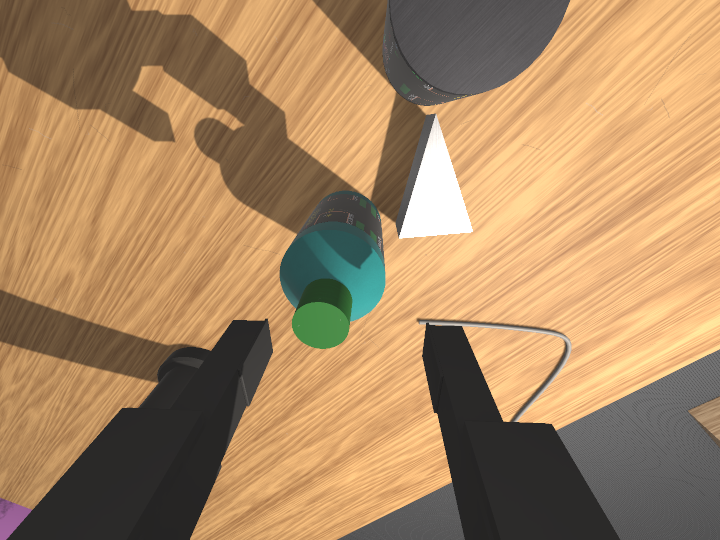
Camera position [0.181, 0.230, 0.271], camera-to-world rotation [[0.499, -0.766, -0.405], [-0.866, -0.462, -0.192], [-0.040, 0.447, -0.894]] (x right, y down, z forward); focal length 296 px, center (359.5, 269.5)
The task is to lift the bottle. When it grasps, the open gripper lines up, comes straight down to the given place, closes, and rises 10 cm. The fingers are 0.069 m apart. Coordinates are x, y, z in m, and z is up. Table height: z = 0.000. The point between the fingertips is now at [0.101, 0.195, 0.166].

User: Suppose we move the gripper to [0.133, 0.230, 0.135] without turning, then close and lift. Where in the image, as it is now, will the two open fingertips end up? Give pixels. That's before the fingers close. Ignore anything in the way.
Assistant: [249, 218] and [394, 220]

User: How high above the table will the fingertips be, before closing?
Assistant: 0.135 m

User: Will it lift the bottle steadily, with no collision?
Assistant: No.
